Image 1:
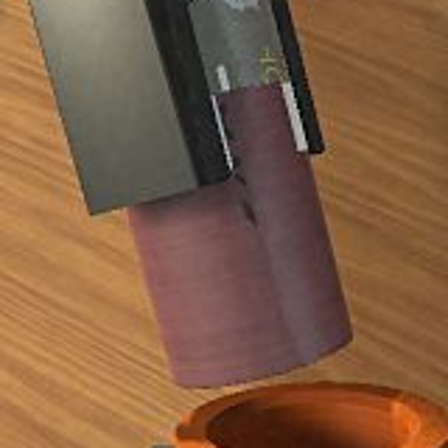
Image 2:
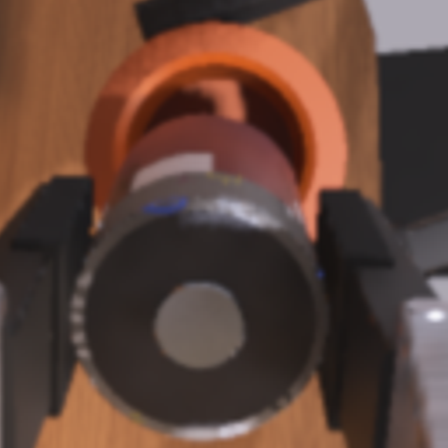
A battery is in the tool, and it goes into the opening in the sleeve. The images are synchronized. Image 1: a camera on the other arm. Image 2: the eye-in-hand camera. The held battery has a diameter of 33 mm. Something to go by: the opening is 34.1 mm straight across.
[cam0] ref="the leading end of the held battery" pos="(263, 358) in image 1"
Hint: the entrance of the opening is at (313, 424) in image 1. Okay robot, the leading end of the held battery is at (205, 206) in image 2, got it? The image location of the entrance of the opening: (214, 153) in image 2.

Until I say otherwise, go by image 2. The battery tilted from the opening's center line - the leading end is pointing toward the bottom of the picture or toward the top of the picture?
up
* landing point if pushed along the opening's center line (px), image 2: (206, 204)
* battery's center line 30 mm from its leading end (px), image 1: (220, 193)
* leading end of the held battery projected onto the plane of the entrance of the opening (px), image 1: (266, 416)
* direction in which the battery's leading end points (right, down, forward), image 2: [0.02, -0.14, 0.99]
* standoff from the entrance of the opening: 10.9 mm
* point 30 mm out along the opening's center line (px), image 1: (306, 255)

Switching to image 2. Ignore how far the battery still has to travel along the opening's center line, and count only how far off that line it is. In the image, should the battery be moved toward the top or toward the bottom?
Top

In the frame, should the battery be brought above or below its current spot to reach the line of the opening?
Above

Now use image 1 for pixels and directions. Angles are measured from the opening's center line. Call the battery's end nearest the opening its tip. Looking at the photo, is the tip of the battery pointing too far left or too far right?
It's pointing too far right.

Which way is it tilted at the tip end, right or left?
right
